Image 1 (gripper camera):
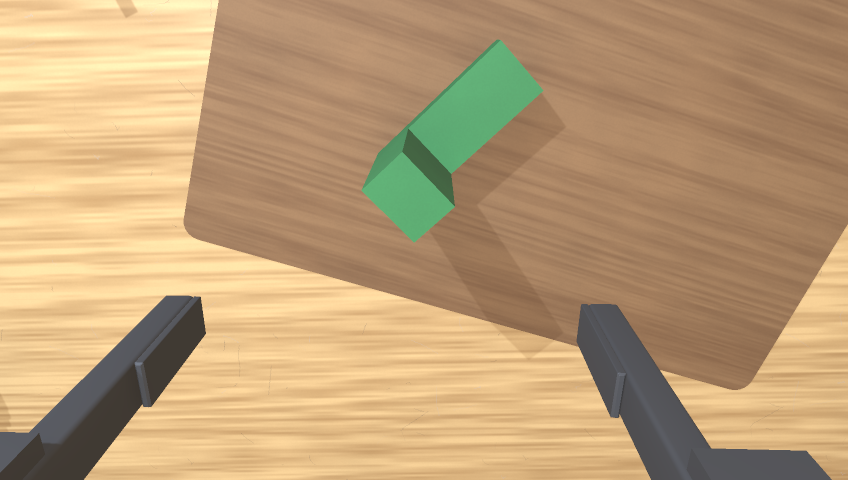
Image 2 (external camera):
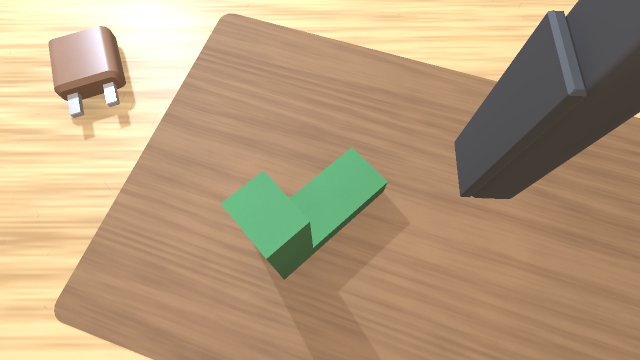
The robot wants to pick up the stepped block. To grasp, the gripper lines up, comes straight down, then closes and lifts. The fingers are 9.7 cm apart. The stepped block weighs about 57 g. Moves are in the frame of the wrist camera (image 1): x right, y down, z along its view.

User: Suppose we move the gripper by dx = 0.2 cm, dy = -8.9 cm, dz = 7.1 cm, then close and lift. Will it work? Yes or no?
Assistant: No

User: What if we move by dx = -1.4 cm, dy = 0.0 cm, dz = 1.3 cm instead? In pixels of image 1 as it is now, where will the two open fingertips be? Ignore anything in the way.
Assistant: (171, 308) and (513, 315)

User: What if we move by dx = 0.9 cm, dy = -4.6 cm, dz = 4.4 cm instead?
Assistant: (280, 162) and (568, 167)
